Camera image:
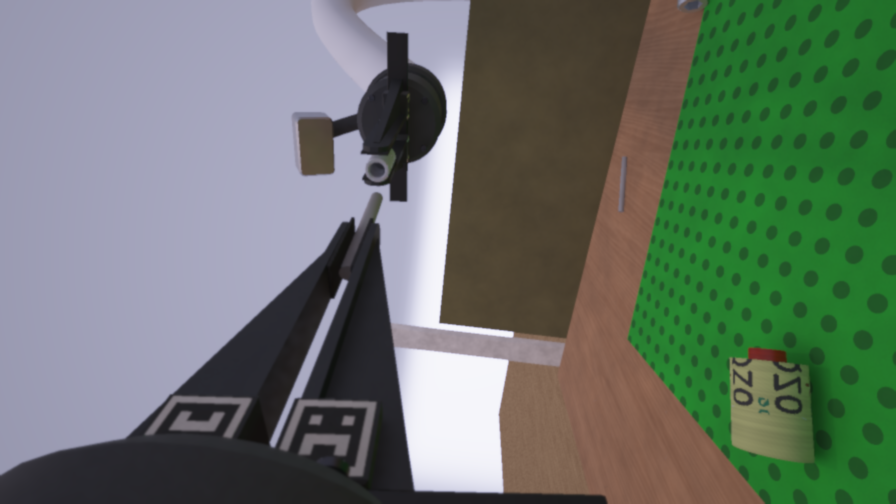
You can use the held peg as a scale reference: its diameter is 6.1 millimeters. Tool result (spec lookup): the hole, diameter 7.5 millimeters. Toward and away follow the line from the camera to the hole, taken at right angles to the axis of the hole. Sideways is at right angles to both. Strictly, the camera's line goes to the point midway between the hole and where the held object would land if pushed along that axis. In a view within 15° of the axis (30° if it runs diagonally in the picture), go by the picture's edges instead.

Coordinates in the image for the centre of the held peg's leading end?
(376, 197)
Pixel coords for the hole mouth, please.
(377, 170)
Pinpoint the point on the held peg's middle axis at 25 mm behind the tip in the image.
(368, 219)
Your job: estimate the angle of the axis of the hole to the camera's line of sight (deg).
19
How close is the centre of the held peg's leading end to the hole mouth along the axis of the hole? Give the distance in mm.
1.3 mm
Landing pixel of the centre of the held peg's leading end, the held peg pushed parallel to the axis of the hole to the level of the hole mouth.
(377, 196)
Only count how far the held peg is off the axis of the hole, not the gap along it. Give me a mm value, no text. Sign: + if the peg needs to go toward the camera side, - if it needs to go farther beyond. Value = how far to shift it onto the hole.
12.2
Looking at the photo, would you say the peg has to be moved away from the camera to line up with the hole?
No
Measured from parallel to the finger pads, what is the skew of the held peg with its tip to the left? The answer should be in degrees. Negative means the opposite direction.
0
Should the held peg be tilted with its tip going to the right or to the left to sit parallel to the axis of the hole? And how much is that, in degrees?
1 degree right
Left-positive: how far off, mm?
-5.4 mm
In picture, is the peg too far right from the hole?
Yes
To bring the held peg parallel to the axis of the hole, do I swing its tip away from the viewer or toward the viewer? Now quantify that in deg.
2 degrees away
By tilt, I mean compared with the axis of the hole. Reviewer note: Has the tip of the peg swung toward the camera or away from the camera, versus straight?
The tip has swung 2° toward the camera.
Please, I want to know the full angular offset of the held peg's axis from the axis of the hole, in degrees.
2
